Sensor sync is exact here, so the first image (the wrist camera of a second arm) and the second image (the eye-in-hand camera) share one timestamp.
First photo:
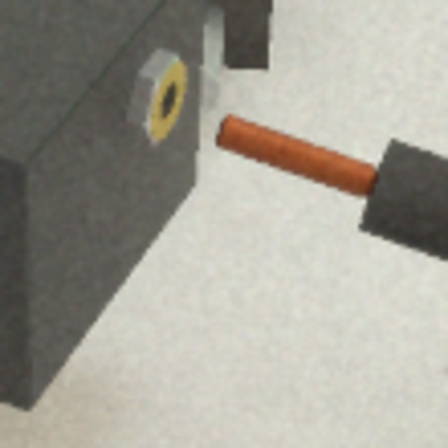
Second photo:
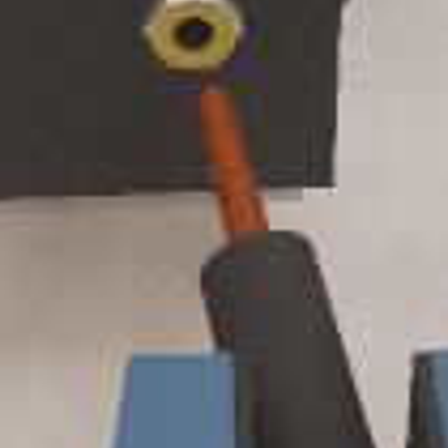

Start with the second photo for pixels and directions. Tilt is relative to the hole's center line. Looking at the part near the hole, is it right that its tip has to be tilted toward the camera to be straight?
No

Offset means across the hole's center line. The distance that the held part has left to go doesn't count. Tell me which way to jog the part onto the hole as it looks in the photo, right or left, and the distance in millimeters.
Left, 1.3 millimeters

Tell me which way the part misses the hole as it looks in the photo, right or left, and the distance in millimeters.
Right, 1.3 millimeters

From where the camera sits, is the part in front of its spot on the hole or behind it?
behind

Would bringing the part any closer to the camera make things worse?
No

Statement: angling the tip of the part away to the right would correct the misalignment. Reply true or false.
true
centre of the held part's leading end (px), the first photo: (218, 129)
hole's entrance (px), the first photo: (168, 101)
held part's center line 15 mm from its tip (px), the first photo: (348, 174)
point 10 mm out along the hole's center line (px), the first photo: (252, 127)
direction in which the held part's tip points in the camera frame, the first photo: [-0.94, -0.33, 0.08]
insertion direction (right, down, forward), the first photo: [-0.89, -0.29, 0.35]
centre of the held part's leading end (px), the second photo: (210, 94)
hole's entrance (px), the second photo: (193, 34)
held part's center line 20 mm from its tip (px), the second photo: (262, 286)
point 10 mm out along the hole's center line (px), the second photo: (197, 105)
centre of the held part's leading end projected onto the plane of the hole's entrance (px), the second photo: (207, 56)
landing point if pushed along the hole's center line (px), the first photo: (173, 115)
